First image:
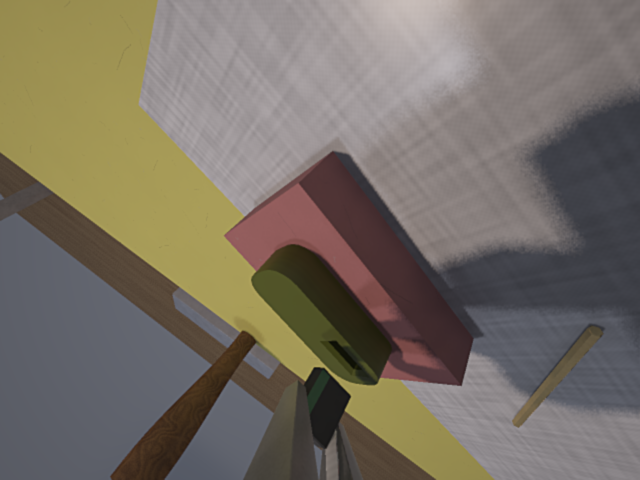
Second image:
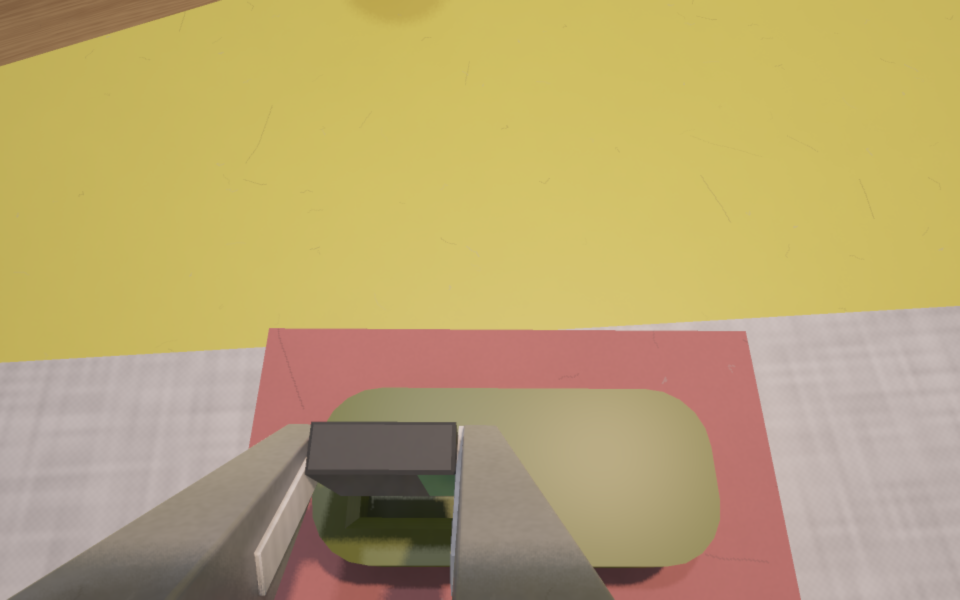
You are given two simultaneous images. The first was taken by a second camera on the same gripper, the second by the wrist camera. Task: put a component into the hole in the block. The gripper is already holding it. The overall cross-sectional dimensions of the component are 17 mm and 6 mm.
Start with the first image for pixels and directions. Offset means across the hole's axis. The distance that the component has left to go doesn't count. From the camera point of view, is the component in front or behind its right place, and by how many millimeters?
Behind, 1.9 mm
